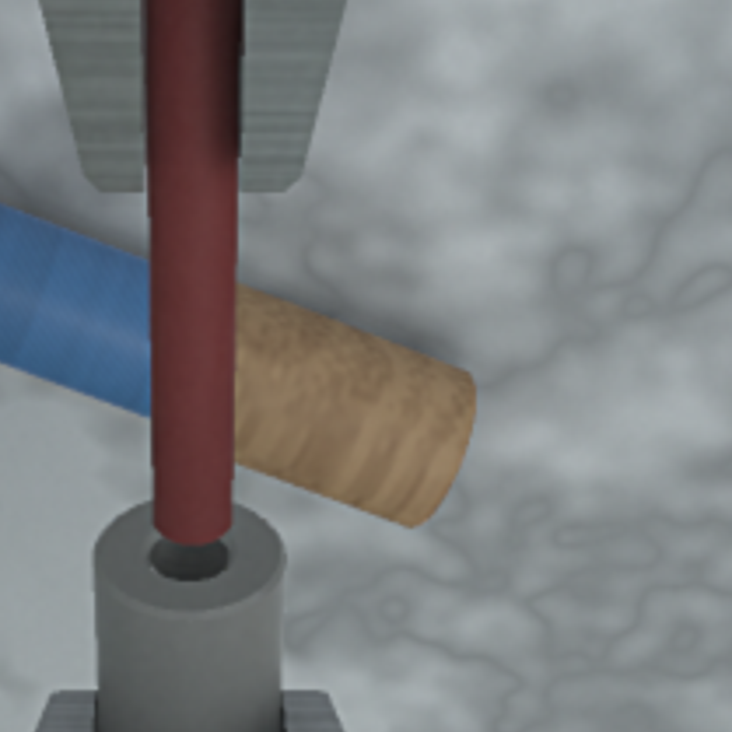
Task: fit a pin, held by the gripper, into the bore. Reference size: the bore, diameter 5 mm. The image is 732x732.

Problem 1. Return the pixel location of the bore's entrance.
(189, 550)
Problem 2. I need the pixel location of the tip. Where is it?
(192, 519)
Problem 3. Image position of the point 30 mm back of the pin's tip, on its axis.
(193, 43)
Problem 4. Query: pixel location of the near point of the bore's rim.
(189, 576)
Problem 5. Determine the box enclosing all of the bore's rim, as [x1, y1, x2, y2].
[149, 525, 229, 576]
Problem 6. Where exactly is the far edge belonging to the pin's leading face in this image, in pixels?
(192, 494)
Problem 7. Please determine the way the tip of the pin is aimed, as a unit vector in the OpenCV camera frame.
[0.00, 0.86, 0.51]
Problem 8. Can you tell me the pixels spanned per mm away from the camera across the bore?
10.3
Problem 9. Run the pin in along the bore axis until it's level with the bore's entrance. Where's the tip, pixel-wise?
(192, 591)
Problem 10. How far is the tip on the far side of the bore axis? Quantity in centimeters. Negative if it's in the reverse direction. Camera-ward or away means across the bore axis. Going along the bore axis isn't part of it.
-0.39
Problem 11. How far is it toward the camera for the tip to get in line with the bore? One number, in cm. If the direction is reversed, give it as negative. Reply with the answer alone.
-0.39
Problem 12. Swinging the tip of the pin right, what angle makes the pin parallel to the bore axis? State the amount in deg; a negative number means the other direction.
0
